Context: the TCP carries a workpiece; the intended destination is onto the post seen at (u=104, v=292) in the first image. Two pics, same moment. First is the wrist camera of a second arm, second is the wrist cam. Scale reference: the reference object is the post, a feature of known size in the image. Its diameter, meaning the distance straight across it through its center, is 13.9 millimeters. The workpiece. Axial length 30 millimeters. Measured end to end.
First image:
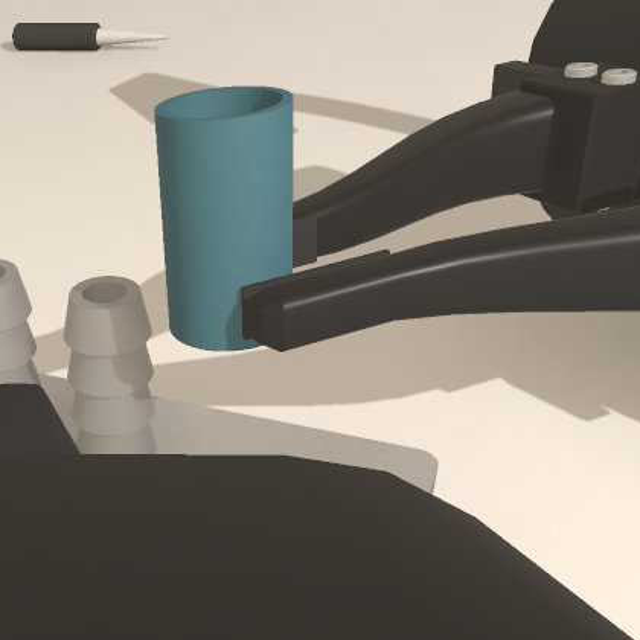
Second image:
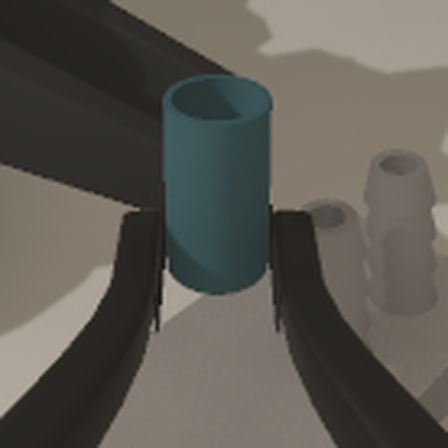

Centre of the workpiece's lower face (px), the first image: (230,325)
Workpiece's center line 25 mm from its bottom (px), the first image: (224,140)
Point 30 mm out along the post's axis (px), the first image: (90,88)
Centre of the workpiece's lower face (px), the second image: (217,261)
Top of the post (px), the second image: (326,216)
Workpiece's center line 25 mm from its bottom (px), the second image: (217,125)
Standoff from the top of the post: 1 mm
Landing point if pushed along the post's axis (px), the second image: (218,266)
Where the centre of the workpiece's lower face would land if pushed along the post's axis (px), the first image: (230,330)

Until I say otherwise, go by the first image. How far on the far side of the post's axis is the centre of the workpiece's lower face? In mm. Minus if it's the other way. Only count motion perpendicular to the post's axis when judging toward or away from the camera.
-13

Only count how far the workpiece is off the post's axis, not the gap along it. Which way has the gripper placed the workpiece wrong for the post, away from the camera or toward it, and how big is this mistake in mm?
Toward the camera, 13 mm.

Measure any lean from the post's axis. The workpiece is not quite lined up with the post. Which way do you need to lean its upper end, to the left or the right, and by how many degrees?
To the right, 2°

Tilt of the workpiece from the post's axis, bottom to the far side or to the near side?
Near side

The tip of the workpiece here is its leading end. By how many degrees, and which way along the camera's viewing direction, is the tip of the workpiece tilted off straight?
5° toward the camera
